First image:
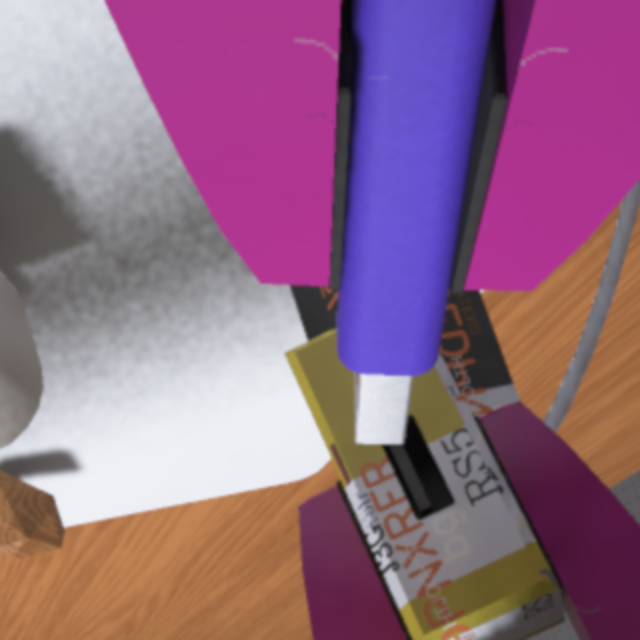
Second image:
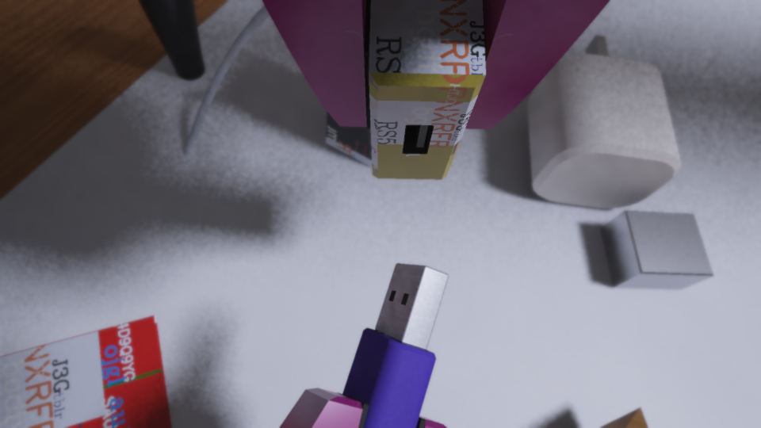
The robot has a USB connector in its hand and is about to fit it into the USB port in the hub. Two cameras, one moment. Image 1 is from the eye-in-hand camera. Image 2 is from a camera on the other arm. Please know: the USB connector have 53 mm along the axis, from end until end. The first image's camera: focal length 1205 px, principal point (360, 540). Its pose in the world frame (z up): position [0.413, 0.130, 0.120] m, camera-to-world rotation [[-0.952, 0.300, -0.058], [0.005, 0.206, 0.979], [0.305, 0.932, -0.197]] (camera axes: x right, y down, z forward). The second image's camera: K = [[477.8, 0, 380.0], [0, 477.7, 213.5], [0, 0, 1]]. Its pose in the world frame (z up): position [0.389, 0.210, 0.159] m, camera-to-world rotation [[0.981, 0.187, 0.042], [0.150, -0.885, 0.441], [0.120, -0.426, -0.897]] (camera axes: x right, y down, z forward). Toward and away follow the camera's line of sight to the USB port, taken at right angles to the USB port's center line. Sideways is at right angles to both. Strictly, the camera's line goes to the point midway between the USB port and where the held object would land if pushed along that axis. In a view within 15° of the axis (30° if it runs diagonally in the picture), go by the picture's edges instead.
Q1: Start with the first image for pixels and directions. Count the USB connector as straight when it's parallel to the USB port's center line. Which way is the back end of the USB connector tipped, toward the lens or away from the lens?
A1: Away from the lens
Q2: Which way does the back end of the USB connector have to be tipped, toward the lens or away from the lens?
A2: Toward the lens
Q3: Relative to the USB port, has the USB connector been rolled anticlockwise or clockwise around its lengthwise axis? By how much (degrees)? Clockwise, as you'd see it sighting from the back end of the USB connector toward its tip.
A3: Clockwise, 22°
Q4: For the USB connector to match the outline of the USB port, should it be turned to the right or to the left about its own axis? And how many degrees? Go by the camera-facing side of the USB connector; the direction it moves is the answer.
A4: Right, 22°
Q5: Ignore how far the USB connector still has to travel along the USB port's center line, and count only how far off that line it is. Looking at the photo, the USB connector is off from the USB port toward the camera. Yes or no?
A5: Yes
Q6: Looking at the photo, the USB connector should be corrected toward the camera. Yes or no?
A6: No
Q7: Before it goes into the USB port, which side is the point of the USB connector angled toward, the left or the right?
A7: It's angled toward the left.
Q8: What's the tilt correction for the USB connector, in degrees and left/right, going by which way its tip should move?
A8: 17° right
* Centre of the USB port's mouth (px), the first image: (414, 466)
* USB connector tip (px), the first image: (378, 392)
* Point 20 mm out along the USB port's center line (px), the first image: (383, 391)
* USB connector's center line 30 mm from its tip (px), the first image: (402, 143)
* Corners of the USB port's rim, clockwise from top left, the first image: (374, 431), (412, 413), (456, 503), (417, 522)
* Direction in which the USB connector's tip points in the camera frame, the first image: [-0.04, 0.49, 0.87]
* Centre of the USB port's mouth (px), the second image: (417, 140)
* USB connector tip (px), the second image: (421, 268)
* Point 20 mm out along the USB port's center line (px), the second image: (417, 248)
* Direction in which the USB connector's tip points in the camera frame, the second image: [0.31, -0.93, 0.18]
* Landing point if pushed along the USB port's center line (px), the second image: (420, 136)
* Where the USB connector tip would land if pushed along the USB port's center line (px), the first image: (416, 480)
